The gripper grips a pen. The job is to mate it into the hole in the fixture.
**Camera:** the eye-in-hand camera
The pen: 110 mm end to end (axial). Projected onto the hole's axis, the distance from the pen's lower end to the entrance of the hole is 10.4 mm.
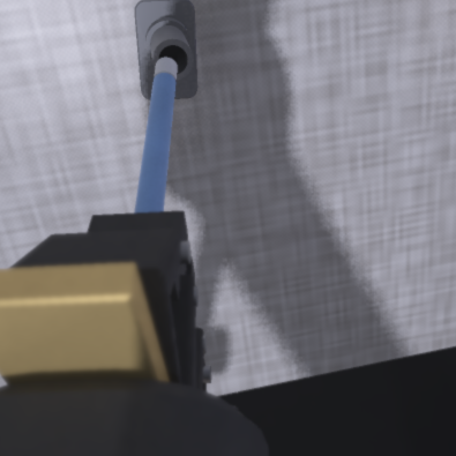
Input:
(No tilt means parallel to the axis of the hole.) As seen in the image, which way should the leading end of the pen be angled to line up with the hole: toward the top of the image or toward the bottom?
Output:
bottom
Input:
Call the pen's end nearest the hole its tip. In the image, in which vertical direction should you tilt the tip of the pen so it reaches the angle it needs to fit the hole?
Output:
Down
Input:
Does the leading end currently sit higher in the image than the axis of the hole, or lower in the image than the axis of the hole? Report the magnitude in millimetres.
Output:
0 mm
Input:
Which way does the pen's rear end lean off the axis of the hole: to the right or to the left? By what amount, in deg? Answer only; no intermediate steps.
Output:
7.4 degrees left
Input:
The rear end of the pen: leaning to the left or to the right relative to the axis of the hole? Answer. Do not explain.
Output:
left
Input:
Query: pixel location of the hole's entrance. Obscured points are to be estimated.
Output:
(173, 60)
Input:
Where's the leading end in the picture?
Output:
(166, 65)
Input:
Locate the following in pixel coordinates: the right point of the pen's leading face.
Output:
(174, 65)
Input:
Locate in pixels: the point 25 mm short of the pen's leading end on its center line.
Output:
(161, 105)
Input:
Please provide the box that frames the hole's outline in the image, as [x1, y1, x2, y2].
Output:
[158, 45, 187, 74]
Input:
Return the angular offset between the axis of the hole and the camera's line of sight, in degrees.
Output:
11.8
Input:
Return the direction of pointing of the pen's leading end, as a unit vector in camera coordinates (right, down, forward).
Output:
[-0.01, -0.73, 0.69]
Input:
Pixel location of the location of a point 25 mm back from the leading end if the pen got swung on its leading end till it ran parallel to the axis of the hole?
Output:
(170, 81)
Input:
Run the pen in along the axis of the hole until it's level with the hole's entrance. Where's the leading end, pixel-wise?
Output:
(165, 59)
